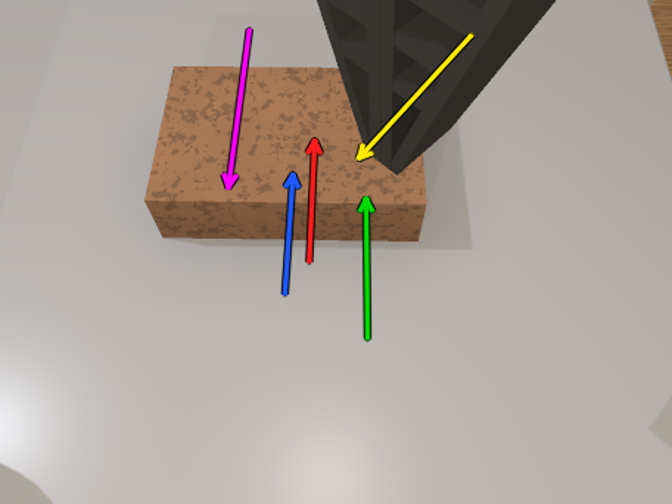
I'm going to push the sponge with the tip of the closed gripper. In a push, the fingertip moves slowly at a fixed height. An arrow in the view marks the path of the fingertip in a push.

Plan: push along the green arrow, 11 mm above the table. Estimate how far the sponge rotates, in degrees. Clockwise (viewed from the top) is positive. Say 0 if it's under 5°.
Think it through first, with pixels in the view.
The push goes from [367, 338] to [366, 198].
In the view, it goes mostly up.
The center of mass is at [292, 151]. Projected to the push's height, it's at [292, 156].
The push's line passes right of the center of mass.
Pushing up, right of the center of mass, turns it counterclockwise.
Answer: -18
